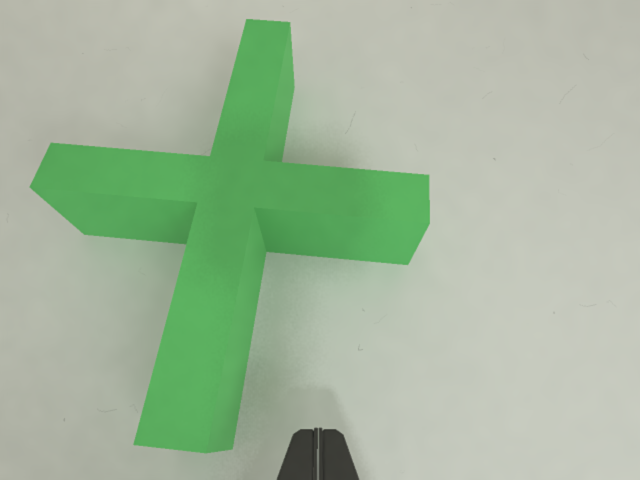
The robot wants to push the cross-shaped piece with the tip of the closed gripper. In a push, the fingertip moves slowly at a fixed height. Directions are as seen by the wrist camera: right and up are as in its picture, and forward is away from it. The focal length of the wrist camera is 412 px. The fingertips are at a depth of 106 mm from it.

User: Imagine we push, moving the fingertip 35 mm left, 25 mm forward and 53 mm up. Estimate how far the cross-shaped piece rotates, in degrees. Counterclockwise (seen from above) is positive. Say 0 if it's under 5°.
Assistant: -18
